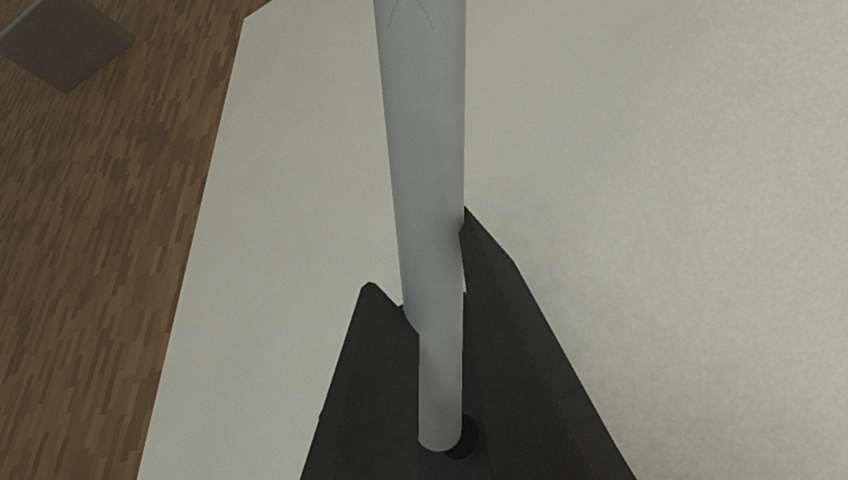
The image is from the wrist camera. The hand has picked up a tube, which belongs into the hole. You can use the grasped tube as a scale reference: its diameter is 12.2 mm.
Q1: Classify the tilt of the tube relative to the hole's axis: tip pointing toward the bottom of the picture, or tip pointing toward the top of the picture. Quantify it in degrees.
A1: Down, 24°
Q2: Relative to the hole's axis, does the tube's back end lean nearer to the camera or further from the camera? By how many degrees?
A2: Nearer, 25°
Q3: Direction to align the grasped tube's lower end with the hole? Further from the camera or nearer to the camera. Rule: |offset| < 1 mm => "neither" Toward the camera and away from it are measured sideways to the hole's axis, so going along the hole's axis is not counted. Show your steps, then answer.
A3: Tip at [438, 429], hole at [459, 436]
Gap along the axis ≈ 7.8 mm
Pushed straight in, it lands at [454, 435]
Its miss has a component of 5.0 px further from the camera
Scale that way ≈ 3.03 px/mm
Offset = 5.0 / 3.03 = 1.7 mm
Final answer: Nearer
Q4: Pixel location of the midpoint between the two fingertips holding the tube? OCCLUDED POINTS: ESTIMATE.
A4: [436, 271]
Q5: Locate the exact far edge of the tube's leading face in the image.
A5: [420, 418]
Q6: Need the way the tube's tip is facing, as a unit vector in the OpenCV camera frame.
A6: [0.04, 0.69, 0.73]
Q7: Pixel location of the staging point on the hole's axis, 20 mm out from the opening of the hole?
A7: [417, 419]
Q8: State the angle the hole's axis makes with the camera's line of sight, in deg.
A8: 34°
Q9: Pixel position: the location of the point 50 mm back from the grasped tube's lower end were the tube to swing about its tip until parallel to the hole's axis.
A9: [308, 378]
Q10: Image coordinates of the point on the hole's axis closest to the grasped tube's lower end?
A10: [443, 430]
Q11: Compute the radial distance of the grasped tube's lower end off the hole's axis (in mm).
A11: 1.7 mm
